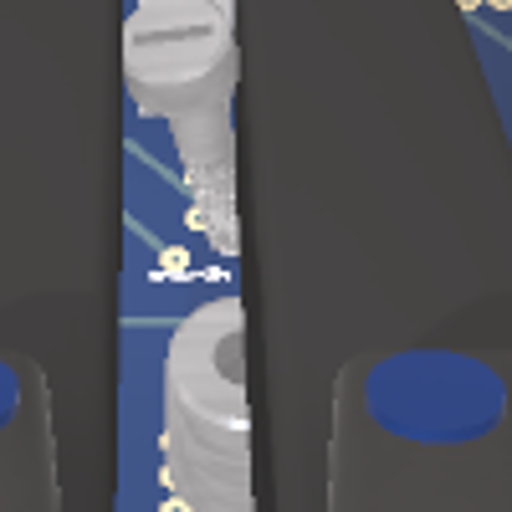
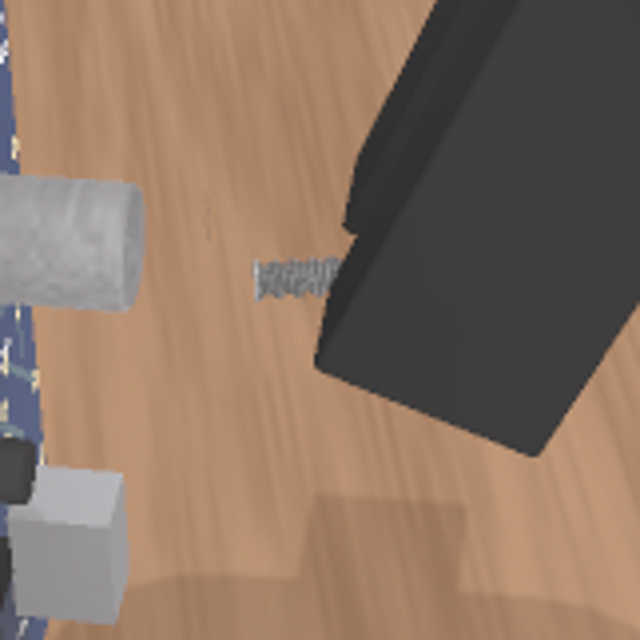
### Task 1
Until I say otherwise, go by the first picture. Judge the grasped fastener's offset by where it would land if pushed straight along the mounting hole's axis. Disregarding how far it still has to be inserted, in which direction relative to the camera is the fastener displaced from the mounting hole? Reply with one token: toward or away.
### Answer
away
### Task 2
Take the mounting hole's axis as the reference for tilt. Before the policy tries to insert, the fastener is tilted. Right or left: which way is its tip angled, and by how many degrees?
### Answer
Right, 12 degrees
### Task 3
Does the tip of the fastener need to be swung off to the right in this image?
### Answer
No.
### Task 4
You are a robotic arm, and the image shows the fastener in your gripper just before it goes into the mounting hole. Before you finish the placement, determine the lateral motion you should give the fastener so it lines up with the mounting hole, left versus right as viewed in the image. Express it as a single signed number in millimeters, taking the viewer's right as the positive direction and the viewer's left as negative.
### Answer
+0.9 mm
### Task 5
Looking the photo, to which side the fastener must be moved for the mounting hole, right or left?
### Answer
Right
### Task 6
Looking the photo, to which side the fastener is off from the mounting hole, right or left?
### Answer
Left
